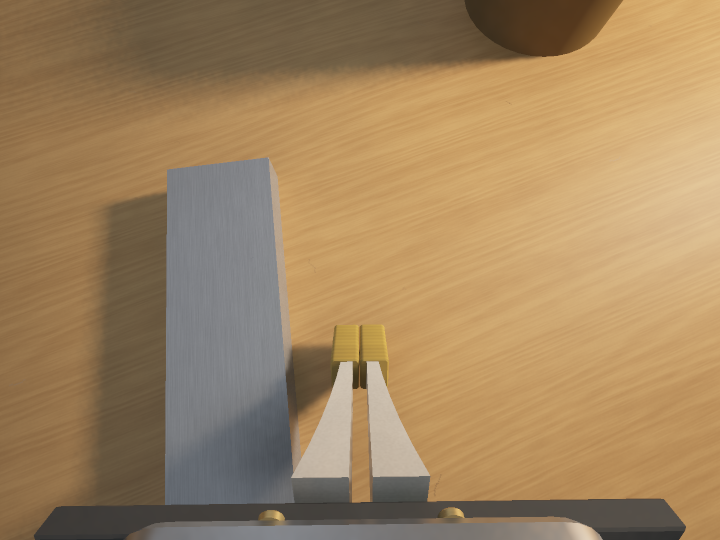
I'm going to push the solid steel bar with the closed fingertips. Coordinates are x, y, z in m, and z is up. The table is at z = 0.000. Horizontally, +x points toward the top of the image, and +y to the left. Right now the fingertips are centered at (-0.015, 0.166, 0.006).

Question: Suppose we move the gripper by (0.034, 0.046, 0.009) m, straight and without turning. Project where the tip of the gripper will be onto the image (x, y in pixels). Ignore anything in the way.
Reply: (243, 251)

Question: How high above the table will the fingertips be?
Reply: 0.015 m

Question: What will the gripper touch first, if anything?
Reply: The solid steel bar
